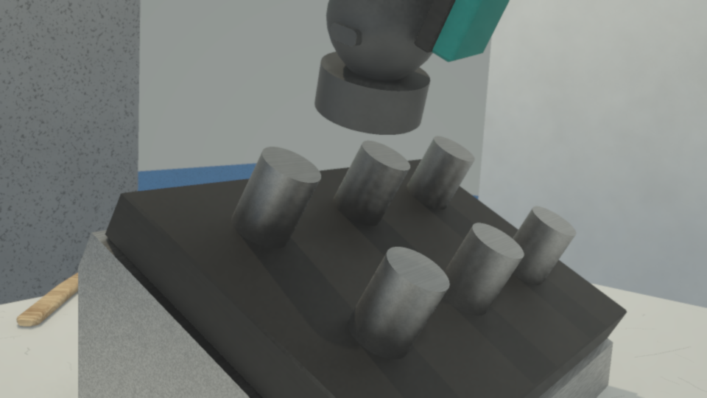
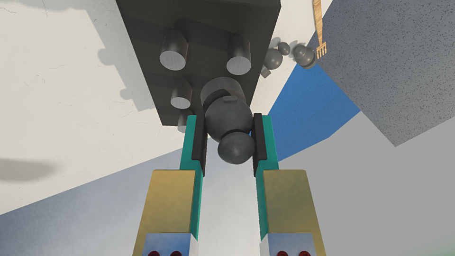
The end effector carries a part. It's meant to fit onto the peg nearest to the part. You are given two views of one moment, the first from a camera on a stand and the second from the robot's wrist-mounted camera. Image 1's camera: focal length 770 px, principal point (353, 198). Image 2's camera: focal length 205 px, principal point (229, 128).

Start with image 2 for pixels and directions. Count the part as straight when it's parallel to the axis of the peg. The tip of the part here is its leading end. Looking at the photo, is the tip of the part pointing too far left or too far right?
It's pointing too far left.

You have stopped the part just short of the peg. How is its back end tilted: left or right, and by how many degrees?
Right, 12°

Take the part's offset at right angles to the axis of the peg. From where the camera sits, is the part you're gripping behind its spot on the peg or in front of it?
Behind

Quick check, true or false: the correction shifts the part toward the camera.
True

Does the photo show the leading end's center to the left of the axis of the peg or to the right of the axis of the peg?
left

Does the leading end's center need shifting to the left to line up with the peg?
no

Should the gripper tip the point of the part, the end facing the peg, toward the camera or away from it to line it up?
Toward the camera

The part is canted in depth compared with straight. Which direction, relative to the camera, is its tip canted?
Away from the camera

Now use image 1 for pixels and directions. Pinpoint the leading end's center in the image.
(367, 112)

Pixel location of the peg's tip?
(291, 164)

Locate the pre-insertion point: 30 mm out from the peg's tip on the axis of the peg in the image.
(336, 72)

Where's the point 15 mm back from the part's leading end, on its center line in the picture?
(377, 59)

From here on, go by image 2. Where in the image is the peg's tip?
(238, 66)

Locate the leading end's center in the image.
(221, 94)

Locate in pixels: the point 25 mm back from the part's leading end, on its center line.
(228, 120)

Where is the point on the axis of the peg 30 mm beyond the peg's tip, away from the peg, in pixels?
(239, 98)

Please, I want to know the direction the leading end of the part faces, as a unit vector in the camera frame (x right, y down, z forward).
[-0.20, -0.74, 0.64]

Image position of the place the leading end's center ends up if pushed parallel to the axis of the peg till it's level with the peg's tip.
(222, 68)

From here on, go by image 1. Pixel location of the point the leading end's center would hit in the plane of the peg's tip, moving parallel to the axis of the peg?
(328, 187)
